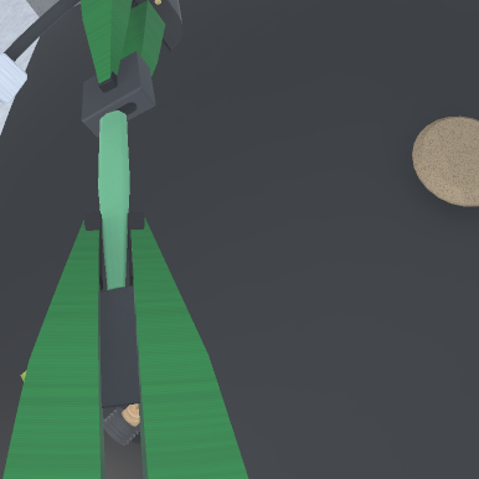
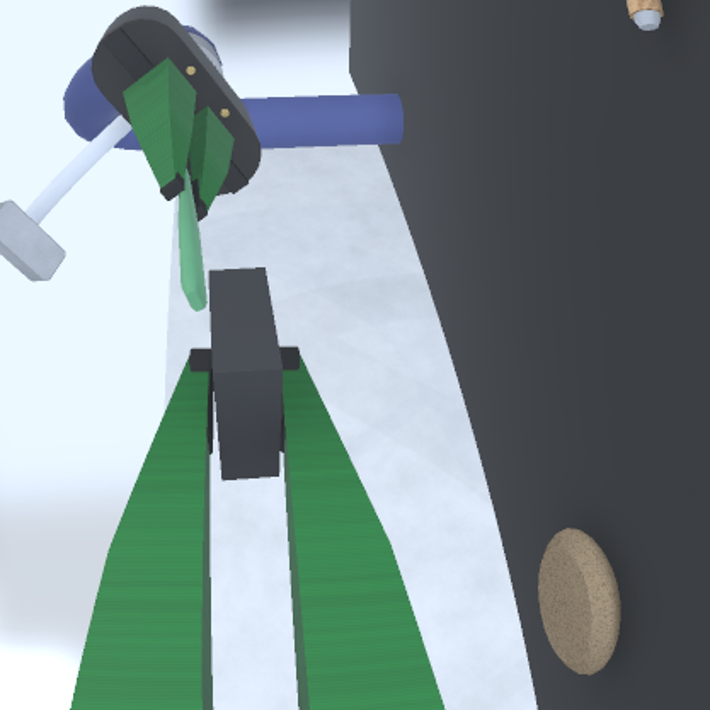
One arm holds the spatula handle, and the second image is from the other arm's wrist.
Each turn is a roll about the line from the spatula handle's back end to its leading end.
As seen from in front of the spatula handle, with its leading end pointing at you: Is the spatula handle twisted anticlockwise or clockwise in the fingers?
clockwise
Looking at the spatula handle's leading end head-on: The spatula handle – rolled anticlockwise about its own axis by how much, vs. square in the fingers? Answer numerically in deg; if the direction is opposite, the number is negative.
-17.3
